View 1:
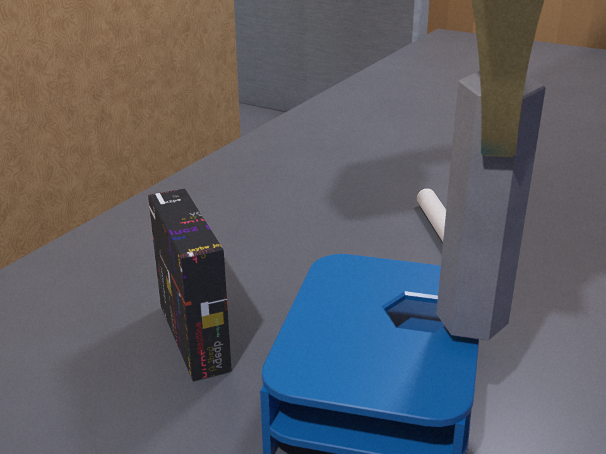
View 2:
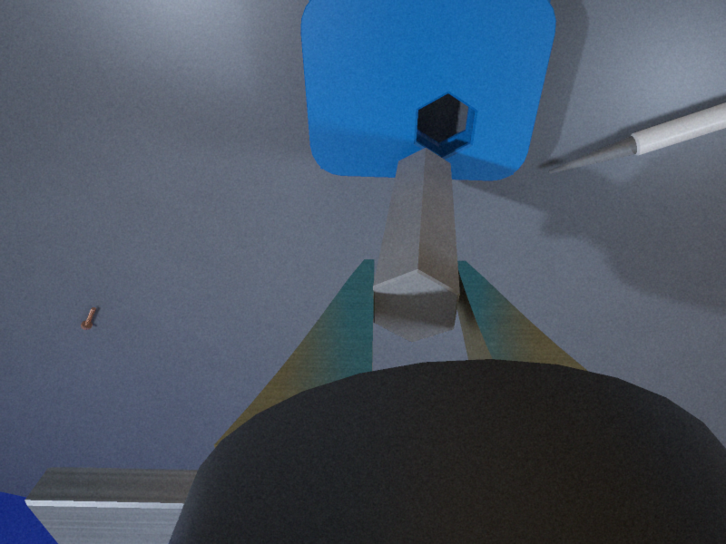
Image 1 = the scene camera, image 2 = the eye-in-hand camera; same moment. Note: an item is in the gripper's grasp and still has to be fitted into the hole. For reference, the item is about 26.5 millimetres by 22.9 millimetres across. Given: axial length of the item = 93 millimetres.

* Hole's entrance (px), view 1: (419, 311)
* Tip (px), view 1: (471, 319)
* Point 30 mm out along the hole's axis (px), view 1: (424, 244)
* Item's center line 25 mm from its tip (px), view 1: (478, 264)
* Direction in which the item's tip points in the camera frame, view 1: [0.01, 0.86, 0.51]
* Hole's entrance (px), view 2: (444, 127)
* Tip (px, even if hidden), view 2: (423, 175)
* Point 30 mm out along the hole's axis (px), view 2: (450, 151)
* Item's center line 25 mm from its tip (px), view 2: (421, 200)
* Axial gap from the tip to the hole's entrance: 4.7 mm
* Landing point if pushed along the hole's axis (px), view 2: (423, 171)
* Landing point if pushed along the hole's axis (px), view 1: (470, 330)
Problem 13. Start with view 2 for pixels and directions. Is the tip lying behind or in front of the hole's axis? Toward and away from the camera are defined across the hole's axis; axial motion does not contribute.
Behind
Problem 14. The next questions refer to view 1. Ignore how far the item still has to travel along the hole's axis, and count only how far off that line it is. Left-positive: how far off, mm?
-19.9 mm
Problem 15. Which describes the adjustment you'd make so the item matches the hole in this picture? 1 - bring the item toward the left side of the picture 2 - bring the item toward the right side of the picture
1
